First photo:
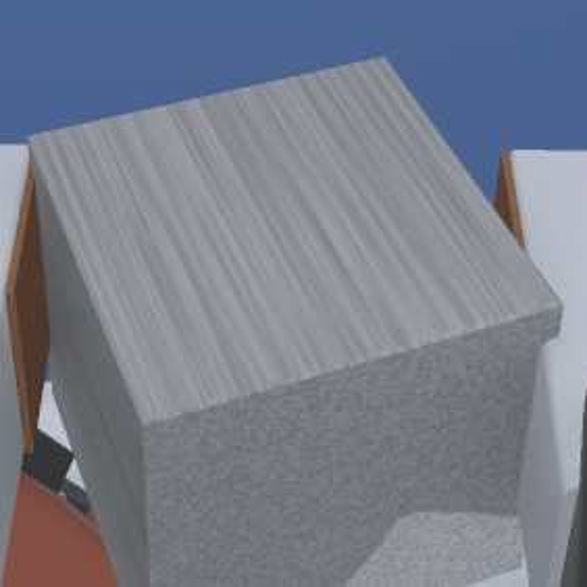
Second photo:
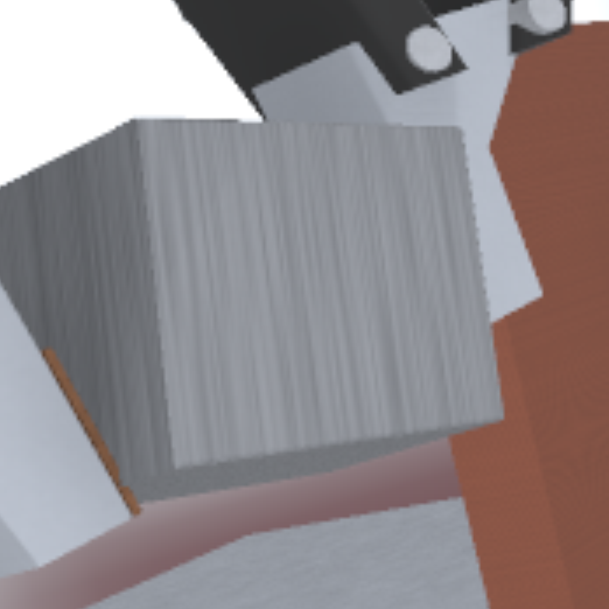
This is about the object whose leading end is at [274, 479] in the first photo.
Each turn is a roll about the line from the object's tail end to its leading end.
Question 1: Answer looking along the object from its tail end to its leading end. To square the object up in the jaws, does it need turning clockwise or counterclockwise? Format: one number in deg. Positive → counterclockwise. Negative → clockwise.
-21

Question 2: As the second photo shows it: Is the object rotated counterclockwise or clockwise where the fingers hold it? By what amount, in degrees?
21° clockwise

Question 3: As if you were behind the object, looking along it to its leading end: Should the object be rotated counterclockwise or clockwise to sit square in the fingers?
clockwise

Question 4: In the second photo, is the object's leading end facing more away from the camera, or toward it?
toward
